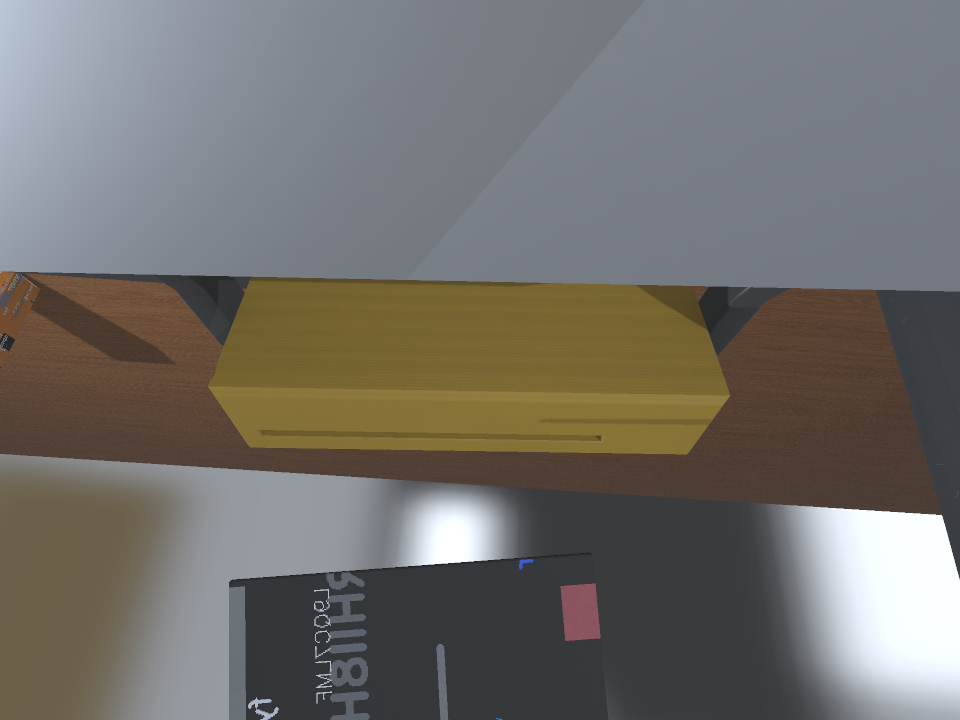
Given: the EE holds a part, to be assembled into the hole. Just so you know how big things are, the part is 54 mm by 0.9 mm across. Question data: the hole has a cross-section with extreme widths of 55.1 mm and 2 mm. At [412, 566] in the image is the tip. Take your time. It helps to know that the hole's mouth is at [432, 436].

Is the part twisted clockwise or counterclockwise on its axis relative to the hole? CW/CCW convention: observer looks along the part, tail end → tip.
counterclockwise
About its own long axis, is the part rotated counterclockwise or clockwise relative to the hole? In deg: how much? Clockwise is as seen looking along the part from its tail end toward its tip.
counterclockwise, 2°
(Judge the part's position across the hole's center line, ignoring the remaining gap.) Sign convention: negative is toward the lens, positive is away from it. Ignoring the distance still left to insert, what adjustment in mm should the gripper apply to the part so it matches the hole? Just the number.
-6
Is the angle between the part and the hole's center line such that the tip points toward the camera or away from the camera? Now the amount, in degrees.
toward, 29°
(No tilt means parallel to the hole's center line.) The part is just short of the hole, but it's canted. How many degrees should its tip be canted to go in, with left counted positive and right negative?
-8°
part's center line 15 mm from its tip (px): [417, 673]
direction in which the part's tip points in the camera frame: [-0.07, -0.99, 0.14]
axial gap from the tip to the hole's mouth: 19 mm
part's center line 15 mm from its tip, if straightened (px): [402, 684]
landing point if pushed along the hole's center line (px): [421, 454]
